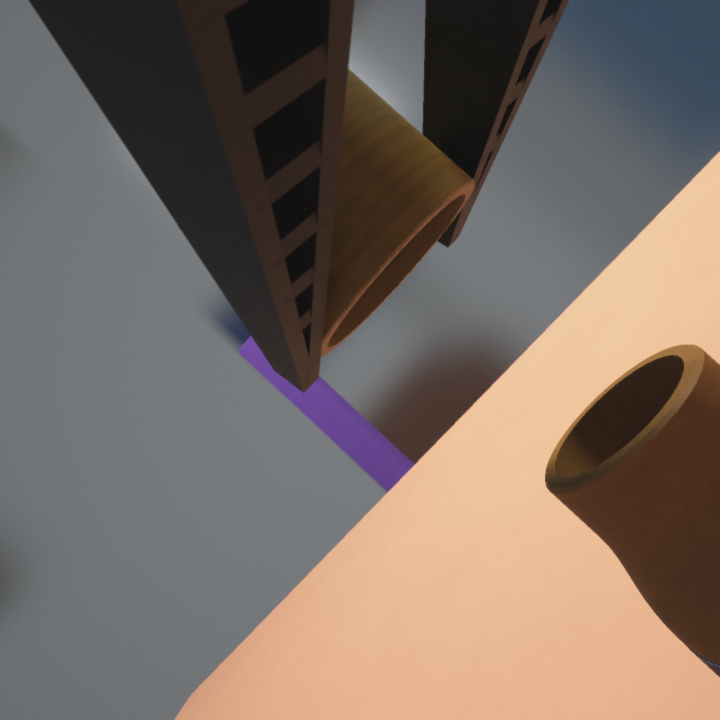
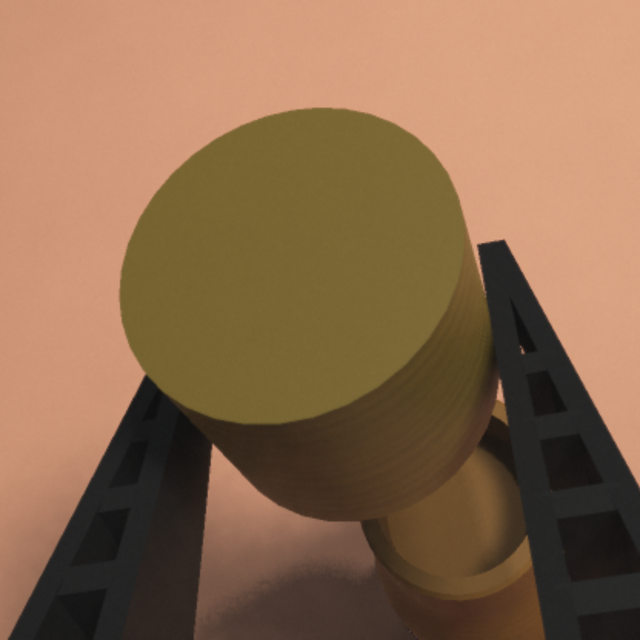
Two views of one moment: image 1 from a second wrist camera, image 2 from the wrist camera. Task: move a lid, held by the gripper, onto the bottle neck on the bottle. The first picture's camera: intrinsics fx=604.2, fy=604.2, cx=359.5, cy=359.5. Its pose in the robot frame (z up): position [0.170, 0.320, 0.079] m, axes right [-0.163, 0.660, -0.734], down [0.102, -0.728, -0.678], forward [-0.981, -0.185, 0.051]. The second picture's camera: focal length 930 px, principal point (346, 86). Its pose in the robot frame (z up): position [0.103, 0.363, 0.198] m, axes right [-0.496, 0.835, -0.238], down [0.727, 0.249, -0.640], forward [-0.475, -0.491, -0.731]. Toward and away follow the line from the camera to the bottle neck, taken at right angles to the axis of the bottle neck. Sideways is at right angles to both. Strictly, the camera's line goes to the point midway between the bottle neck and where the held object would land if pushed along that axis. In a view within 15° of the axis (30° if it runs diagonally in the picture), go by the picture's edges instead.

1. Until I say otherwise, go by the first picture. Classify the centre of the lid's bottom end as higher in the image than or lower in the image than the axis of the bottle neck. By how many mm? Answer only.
Lower, 6.6 mm
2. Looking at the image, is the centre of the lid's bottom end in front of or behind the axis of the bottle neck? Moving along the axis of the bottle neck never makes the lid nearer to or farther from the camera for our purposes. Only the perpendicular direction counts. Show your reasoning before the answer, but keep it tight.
The first picture: lower end at (396, 273), bottle neck at (615, 415)
The second picture: lower end at (354, 368), bottle neck at (453, 486)
Let g be the gap along the axis, d the offset away from the first picture's camera, and s the offset downward in the first picture
s ≈ 6.6 mm
In the first picture it looks 38.1 mm out along the axis: 0.96 g + 0.29 d - 0.01 s = 38.1
In the second picture it looks -5.0 mm across the axis (right is positive): 0.79 d - 0.61 s = -5.0
Solving: g = 40.1 mm, d = -1.2 mm
So: In front
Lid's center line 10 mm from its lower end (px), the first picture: (350, 232)
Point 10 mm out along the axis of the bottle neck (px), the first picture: (567, 371)
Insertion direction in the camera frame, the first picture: [0.73, 0.68, -0.05]
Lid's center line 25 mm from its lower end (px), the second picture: (300, 270)
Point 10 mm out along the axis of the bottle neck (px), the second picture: (443, 464)
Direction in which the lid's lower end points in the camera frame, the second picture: [0.24, 0.64, 0.73]
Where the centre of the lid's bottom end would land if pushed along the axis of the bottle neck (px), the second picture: (413, 475)
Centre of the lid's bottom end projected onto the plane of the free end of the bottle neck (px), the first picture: (586, 446)
